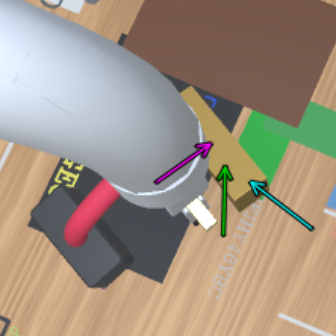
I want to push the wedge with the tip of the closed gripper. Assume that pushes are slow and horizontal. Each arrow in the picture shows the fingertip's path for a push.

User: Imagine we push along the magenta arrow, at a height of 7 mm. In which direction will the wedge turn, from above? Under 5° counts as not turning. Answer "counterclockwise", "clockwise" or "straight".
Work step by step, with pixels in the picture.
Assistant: The push goes from (156, 182) to (210, 144).
In the picture, it goes mostly right.
The center of mass is at (224, 159).
The push's line passes above the center of mass.
Pushing right, above the center of mass, turns it clockwise.
Answer: clockwise
